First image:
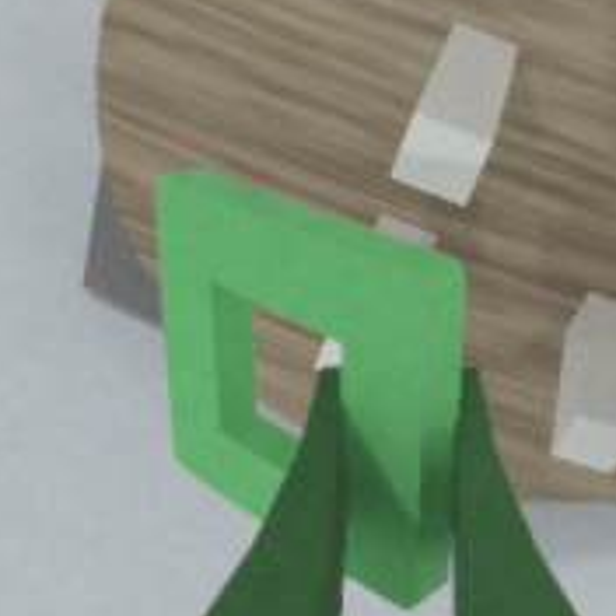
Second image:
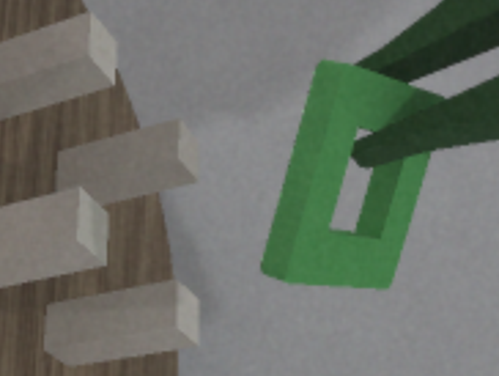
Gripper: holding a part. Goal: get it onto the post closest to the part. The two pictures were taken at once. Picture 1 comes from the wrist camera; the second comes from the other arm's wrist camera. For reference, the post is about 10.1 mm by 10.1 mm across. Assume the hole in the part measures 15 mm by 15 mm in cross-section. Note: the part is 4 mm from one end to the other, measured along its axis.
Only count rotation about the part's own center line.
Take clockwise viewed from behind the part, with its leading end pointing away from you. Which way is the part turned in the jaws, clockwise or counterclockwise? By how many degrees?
2.1 deg clockwise
